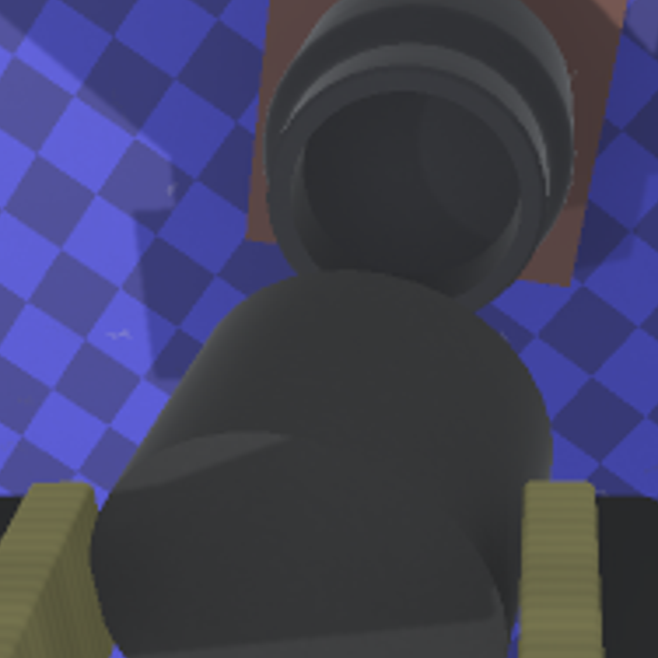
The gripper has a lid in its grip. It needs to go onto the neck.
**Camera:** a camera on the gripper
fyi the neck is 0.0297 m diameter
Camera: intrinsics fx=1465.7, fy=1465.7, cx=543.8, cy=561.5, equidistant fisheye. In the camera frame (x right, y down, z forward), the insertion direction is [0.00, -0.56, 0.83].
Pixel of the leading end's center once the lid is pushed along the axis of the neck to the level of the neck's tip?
(400, 288)

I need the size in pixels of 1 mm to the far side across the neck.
8.9

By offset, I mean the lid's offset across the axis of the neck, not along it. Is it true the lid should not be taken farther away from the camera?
Yes

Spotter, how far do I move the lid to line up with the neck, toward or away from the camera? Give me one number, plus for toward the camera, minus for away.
+9.8 mm

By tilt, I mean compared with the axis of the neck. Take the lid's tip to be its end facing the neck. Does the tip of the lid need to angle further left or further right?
Further left

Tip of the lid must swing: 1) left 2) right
1

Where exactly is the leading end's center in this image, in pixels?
(368, 434)

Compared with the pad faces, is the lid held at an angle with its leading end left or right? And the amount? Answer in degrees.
Right, 8.2°

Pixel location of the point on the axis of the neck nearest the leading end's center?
(371, 332)

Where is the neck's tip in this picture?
(405, 201)

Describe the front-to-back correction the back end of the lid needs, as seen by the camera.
Leaning toward the camera

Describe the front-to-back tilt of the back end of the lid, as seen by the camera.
Leaning away from the camera

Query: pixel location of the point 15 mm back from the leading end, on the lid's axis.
(323, 538)

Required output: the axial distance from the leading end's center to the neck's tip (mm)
32.4 mm

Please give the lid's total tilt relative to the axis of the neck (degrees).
9.6°
